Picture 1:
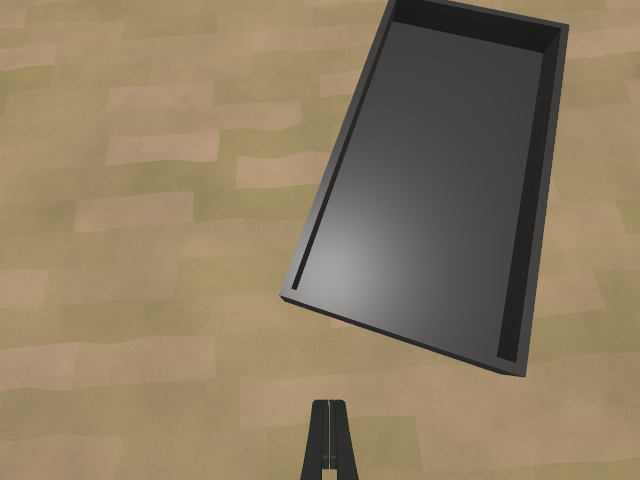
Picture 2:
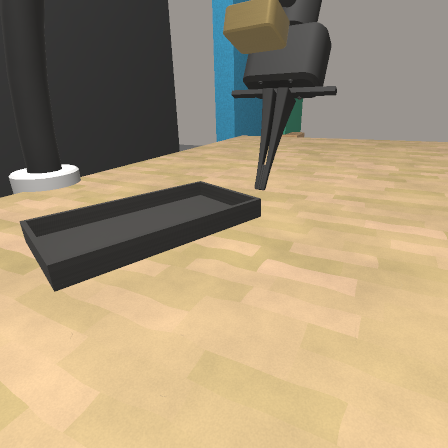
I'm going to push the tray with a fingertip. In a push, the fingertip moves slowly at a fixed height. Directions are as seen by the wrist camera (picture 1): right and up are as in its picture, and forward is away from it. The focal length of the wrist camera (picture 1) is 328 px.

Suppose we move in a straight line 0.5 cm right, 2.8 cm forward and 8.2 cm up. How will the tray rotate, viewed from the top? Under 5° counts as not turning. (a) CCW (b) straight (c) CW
c

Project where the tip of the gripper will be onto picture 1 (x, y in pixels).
[338, 198]

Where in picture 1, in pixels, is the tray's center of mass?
[435, 156]
